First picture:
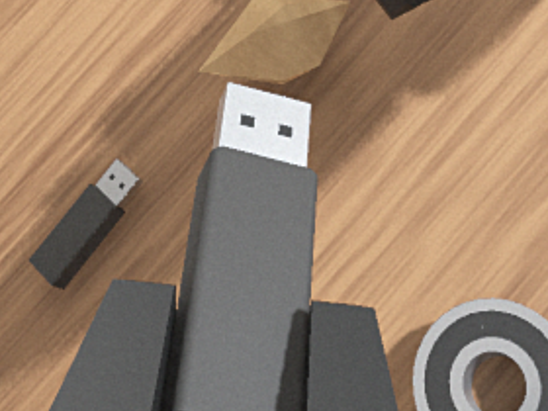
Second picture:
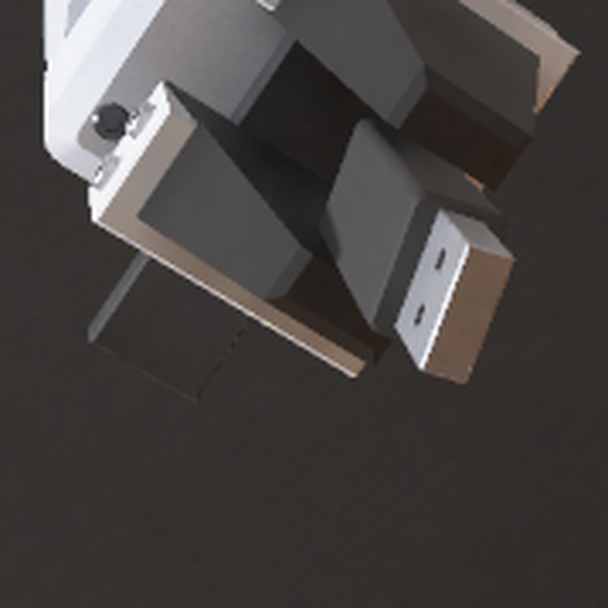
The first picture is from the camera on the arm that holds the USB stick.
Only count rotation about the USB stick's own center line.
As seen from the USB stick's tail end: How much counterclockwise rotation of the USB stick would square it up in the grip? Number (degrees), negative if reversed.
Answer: 14
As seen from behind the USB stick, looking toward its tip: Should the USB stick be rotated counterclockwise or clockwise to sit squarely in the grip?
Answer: counterclockwise
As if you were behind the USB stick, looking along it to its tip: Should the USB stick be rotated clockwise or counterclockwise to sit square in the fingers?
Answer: counterclockwise
